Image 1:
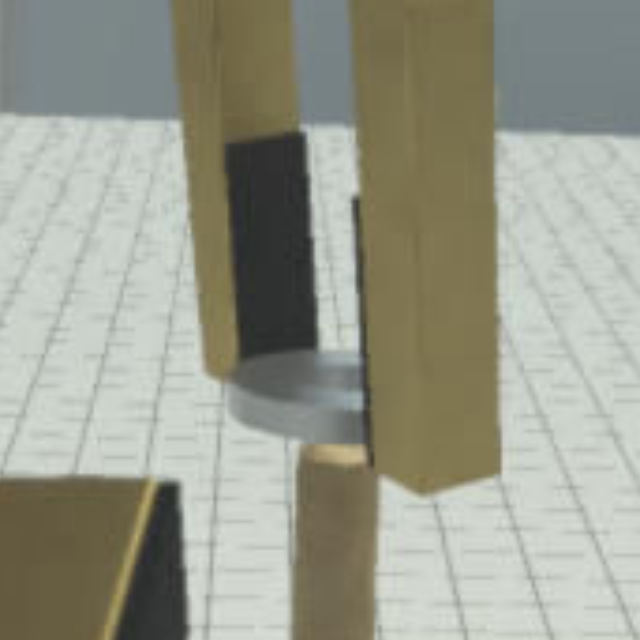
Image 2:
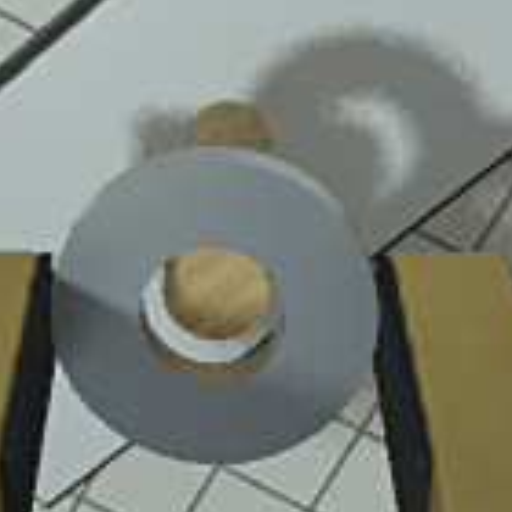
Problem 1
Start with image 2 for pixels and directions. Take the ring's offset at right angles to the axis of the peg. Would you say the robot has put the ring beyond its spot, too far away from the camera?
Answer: No

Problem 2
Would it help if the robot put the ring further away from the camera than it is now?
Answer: Yes

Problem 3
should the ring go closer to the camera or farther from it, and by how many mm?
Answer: farther from the camera, 1 mm
